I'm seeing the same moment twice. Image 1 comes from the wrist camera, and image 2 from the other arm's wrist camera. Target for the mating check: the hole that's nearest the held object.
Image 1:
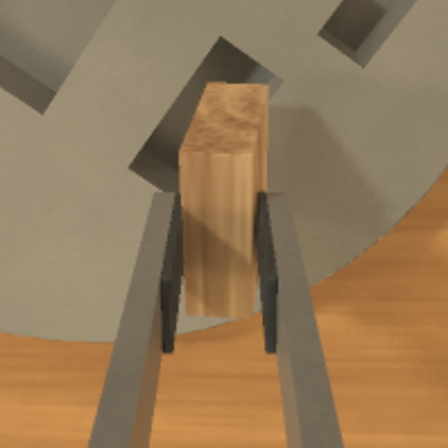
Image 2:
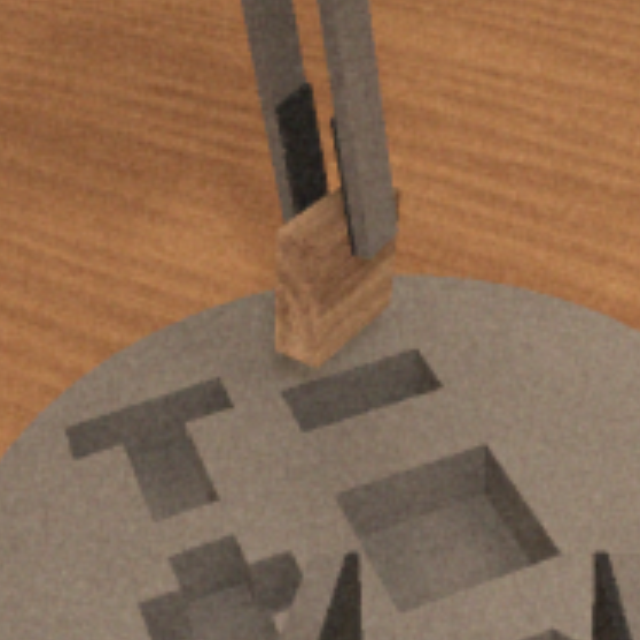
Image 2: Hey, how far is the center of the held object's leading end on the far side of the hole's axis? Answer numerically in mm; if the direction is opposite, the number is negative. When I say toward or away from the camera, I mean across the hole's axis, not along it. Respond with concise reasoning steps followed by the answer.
Image 2: leading end at [334, 326], hole at [361, 389]
Image 1: leading end at [238, 157], hole at [203, 125]
Let g be the gap along the axis, d the offset away from image 2's camera, and s the offset to the right in image 2
s ≈ -5.3 mm
In image 2 it looks 15.8 mm out along the axis: 0.75 g + 0.66 d + 0.01 s = 15.8
In image 1 it looks 8.5 mm across the axis (right is positive): 0.77 d - 0.64 s = 8.5
Solving: g = 15.3 mm, d = 6.6 mm
Answer: 6.6
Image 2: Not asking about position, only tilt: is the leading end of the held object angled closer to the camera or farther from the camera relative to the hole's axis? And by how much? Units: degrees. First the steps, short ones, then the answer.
If it were straight, the held object would be seen about 52° from end-on
It's seen about 54° from end-on
Its tail end leans 54 - 52 = 2° farther from the camera, so its leading end points closer to the camera
Answer: closer, 2 degrees
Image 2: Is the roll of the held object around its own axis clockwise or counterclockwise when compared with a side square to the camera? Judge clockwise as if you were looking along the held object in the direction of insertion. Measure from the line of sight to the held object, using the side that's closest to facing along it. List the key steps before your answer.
Across its leading end, its midline runs from [313, 317] to [354, 335]
Square to the camera, that would run from [309, 325] to [359, 327]
So it's rolled about 32° clockwise
Answer: clockwise
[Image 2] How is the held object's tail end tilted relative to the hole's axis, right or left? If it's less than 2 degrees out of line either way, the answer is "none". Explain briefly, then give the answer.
Leading end at [334, 326]
30 mm back along its center line: [340, 221]
If it were straight, that would be at [324, 224]
The difference has a component of 16.2 px right
At about 4.36 px/mm, that's 16.2 / 4.36 = 3.7 mm
Its tail end leans asin(3.7 / 30) = 7° that way, so its leading end points left
Answer: right
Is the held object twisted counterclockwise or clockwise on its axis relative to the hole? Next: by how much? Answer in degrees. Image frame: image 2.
counterclockwise, 35 degrees
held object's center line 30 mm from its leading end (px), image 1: [219, 229]
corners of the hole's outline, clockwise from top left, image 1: [220, 35], [284, 81], [188, 208], [127, 168]
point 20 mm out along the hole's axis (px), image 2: [356, 326]
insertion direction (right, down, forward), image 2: [0.00, 0.66, 0.75]
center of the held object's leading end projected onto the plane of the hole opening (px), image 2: [339, 374]
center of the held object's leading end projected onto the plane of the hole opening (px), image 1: [240, 135]
